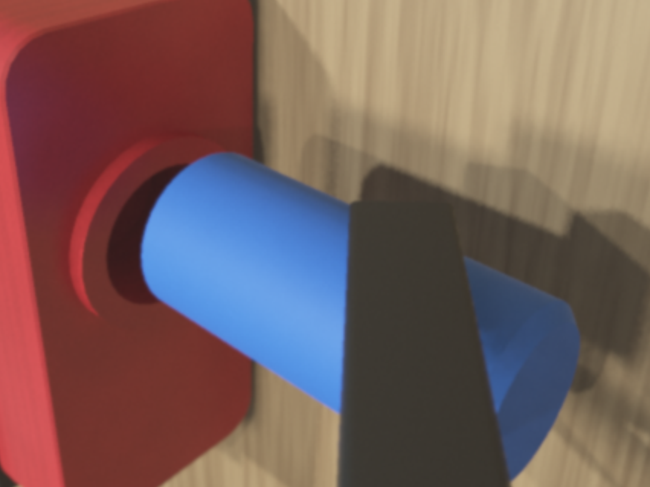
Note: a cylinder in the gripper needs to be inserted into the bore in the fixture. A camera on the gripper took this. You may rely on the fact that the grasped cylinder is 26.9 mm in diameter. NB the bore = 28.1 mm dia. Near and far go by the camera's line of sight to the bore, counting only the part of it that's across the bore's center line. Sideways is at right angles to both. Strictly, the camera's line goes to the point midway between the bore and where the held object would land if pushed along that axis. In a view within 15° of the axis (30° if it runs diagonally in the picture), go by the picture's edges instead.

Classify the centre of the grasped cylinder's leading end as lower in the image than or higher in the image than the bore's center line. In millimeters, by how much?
4.0 mm higher
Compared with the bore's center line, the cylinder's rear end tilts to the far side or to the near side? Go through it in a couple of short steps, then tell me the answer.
If it were straight, the cylinder would be seen about 50° from end-on
It's seen about 49° from end-on
Its rear end leans 50 - 49 = 1° to the near side, so its tip points to the far side
=> near side
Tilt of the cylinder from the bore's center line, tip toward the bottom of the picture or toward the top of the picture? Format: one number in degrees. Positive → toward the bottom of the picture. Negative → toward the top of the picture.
0
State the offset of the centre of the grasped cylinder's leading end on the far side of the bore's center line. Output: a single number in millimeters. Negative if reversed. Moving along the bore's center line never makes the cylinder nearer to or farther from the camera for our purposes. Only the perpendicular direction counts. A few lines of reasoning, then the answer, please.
Tip at (200, 226), bore at (168, 235)
Gap along the axis ≈ 14.8 mm
Pushed straight in, it lands at (142, 194)
Its miss has a component of 43.1 px to the near side
Scale that way ≈ 3.81 px/mm
Offset = 43.1 / 3.81 = 11.3 mm
=> -11.3
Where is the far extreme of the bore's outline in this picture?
(210, 257)
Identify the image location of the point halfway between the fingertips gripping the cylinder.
(393, 316)
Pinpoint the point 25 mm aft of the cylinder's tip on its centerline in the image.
(312, 287)
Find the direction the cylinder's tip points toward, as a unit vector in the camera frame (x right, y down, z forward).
[-0.75, -0.35, 0.57]
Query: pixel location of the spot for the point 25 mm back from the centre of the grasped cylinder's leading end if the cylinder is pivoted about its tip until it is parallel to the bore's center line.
(314, 289)
